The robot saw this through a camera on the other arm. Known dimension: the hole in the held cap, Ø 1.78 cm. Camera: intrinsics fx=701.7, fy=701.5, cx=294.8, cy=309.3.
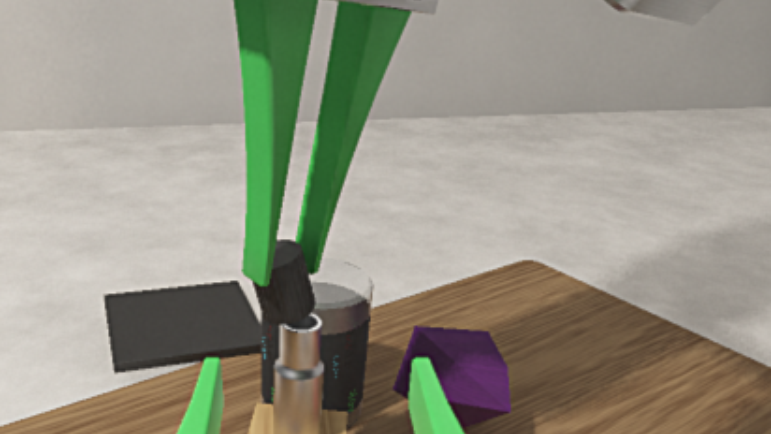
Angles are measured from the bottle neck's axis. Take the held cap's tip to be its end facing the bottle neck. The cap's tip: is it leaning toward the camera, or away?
away
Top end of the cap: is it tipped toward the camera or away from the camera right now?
toward
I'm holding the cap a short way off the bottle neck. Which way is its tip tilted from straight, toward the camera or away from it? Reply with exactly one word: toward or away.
away
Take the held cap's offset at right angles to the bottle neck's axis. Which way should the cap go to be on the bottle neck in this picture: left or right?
right
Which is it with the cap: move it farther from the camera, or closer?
Move it farther from the camera, 4 mm.
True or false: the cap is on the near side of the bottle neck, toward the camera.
True
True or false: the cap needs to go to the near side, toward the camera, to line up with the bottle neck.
False
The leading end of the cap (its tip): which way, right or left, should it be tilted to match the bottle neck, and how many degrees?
Left, 15°
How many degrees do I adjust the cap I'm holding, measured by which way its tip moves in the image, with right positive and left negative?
-15°
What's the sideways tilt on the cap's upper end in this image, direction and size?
Left, 15°
